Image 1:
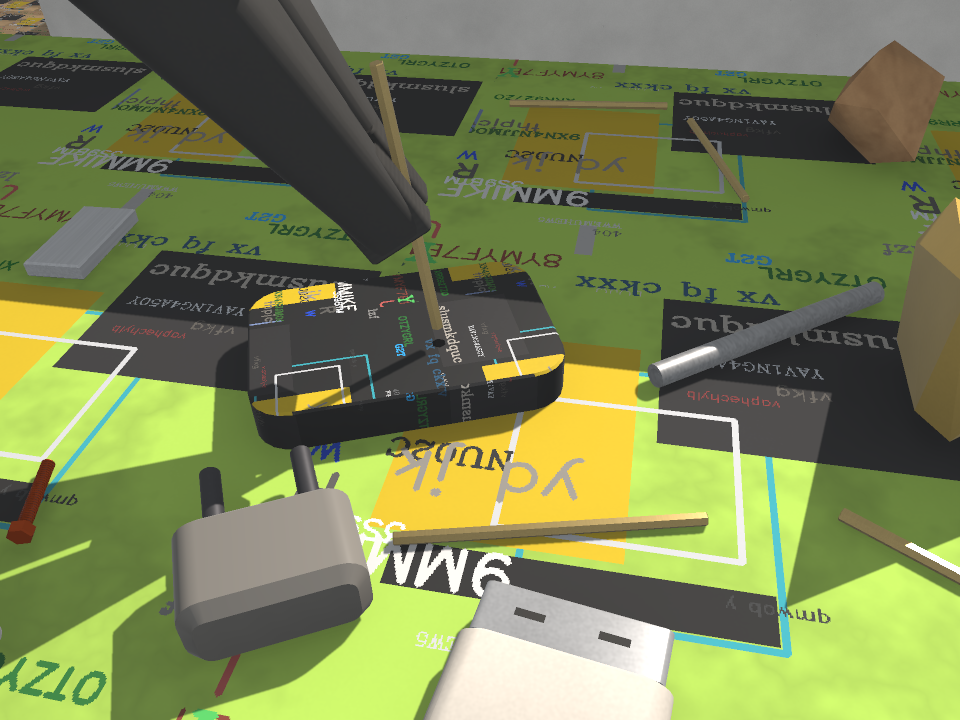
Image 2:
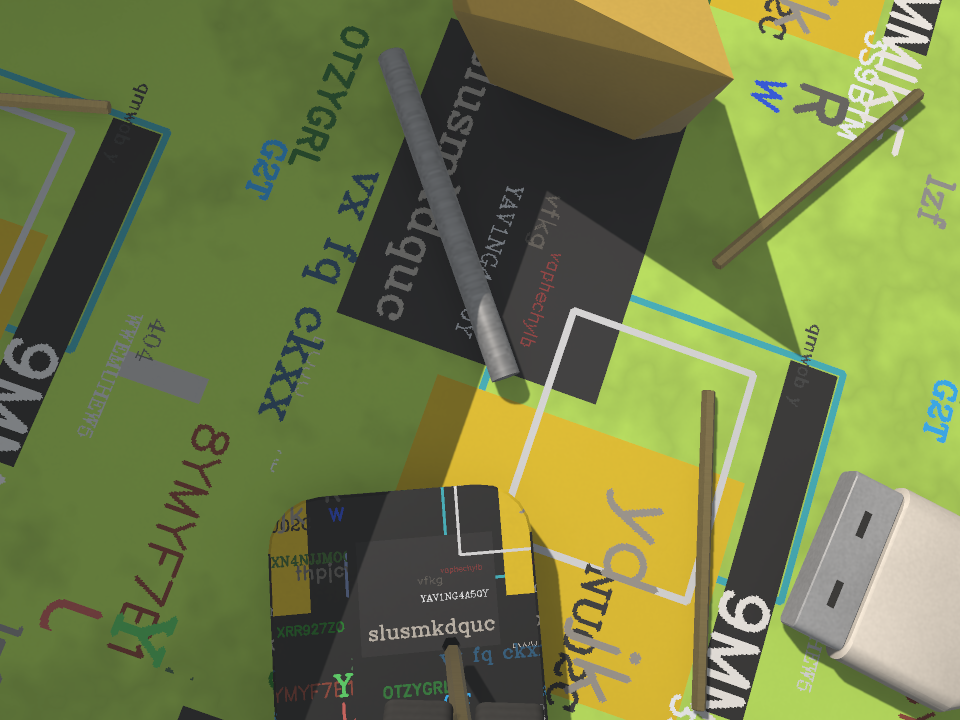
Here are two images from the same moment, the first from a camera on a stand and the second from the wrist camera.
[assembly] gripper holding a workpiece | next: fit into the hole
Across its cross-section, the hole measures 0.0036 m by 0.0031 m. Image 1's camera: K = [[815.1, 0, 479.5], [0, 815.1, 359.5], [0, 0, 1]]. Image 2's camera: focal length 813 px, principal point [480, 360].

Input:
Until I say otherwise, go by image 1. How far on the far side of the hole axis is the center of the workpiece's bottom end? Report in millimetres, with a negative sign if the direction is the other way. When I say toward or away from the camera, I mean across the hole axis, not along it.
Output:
-0.1
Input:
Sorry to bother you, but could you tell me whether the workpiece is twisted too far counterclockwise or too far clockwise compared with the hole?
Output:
Clockwise
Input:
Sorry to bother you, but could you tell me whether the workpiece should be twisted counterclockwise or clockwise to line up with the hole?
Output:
Counterclockwise
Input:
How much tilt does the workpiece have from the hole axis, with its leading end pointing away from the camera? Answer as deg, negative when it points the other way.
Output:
1
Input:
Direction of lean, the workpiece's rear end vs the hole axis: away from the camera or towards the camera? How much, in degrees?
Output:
towards, 1°
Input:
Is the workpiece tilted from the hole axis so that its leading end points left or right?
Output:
right
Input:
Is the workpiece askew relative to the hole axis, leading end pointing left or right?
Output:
right
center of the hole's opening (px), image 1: [438, 343]
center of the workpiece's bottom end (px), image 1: [437, 326]
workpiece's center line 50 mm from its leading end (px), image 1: [392, 135]
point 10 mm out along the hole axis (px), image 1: [436, 310]
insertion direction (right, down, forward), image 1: [0.02, 0.77, 0.63]
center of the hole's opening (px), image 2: [451, 646]
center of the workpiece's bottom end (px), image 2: [452, 651]
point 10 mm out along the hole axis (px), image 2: [453, 657]
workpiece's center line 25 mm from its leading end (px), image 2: [459, 707]
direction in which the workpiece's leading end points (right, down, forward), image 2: [-0.08, 0.02, 1.00]
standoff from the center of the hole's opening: 5.1 mm
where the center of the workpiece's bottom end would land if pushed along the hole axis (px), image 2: [451, 646]
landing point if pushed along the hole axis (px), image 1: [438, 343]
